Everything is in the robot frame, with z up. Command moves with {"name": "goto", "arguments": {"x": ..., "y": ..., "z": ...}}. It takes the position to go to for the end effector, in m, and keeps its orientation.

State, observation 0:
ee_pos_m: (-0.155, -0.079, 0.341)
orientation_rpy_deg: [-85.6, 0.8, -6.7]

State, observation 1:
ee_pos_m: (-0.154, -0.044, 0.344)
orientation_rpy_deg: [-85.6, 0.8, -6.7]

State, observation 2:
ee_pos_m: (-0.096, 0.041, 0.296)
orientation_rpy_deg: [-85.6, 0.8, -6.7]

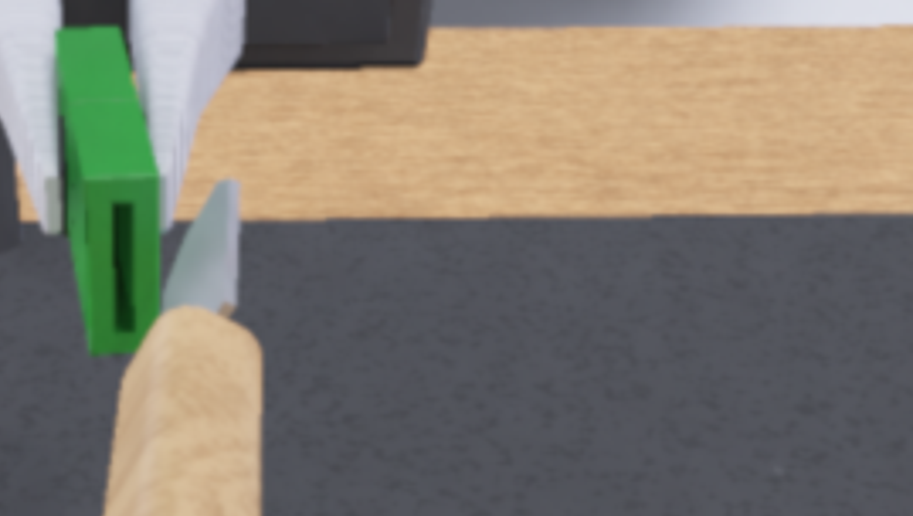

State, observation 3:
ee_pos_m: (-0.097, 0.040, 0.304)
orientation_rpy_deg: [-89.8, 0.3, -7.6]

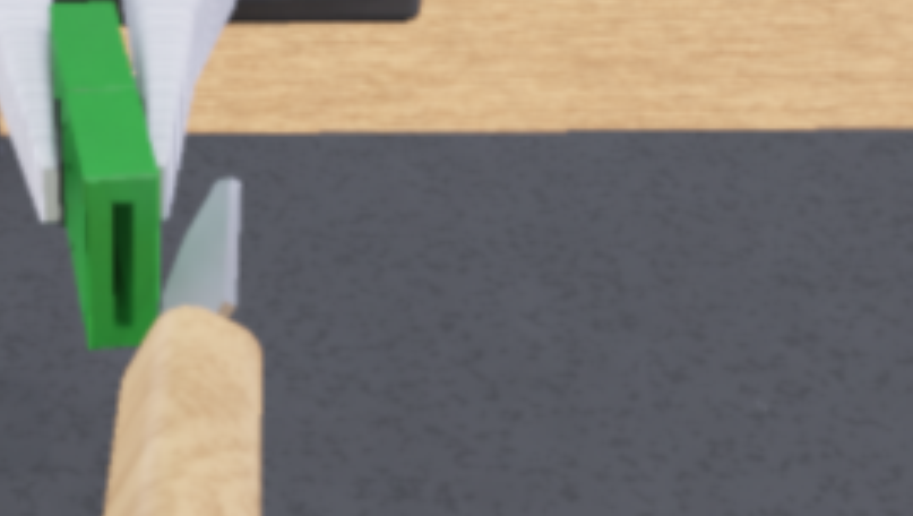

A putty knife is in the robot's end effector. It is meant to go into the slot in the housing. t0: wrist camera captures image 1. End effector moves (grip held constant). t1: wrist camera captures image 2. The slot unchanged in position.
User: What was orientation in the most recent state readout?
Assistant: [-89.8, 0.3, -7.6]

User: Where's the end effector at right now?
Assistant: (-0.097, 0.040, 0.304)
